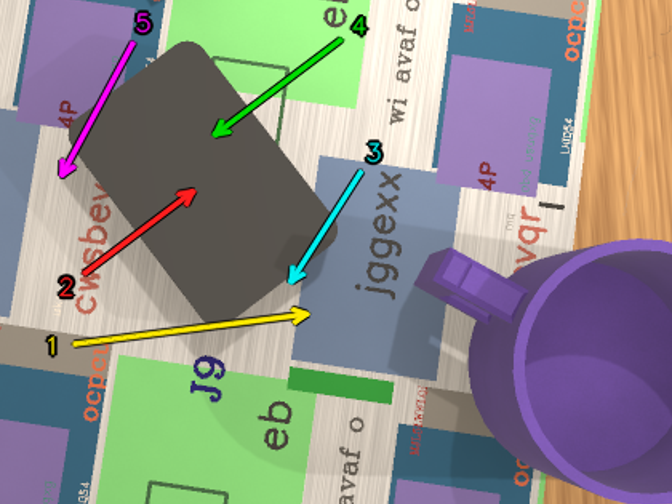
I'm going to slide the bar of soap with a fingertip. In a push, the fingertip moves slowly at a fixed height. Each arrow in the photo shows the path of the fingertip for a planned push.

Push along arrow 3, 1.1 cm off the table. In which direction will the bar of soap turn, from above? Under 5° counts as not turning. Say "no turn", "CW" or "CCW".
CW
